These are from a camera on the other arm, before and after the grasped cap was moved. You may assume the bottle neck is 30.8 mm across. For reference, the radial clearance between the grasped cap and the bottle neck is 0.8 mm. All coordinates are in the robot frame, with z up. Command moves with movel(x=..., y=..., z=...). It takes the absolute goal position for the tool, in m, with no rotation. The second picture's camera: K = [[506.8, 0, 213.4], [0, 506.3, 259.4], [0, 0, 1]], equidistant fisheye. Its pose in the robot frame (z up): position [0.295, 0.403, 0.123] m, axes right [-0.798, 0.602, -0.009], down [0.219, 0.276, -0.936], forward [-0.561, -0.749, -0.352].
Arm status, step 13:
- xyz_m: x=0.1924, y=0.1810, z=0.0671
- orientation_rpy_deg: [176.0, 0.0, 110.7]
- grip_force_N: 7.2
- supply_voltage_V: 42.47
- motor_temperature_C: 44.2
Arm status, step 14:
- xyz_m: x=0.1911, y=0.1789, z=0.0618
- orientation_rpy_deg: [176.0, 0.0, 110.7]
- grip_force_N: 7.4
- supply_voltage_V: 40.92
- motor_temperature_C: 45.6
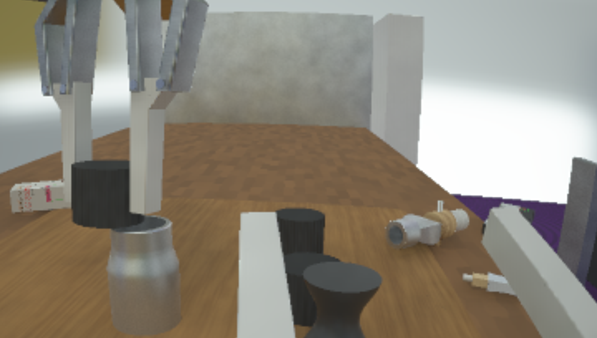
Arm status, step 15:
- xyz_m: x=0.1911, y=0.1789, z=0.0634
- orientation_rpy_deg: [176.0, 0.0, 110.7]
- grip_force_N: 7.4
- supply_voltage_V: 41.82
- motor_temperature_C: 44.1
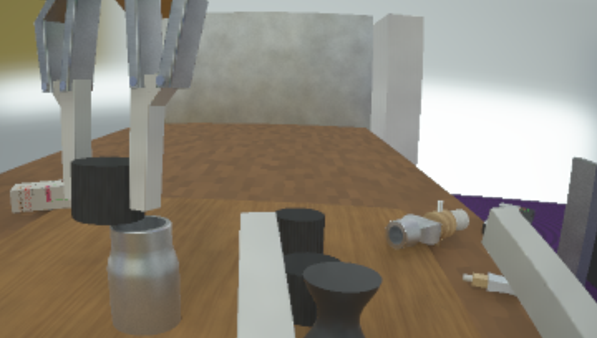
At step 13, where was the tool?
x=0.1924, y=0.1810, z=0.0671
